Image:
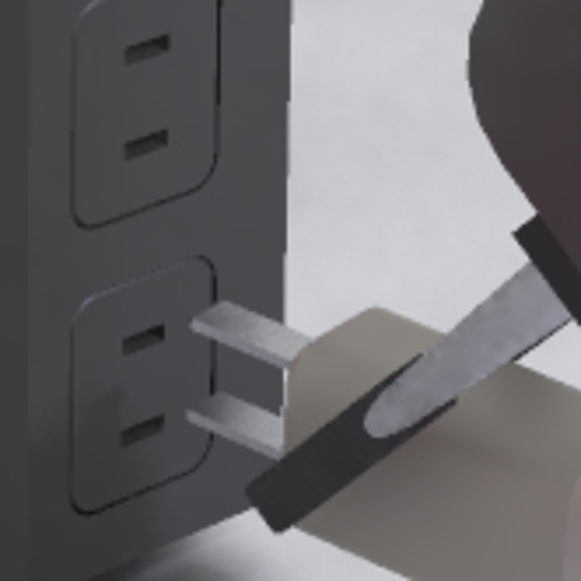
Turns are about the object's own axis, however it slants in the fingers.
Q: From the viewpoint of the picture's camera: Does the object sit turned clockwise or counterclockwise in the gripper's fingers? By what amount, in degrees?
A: Clockwise, 12 degrees
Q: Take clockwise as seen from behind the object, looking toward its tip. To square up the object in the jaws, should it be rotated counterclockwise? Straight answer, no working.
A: Yes
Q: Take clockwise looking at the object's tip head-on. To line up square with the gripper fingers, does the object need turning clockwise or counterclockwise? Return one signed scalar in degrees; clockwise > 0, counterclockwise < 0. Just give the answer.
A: 12
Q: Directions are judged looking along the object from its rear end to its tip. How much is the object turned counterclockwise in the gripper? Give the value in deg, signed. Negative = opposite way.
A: -12
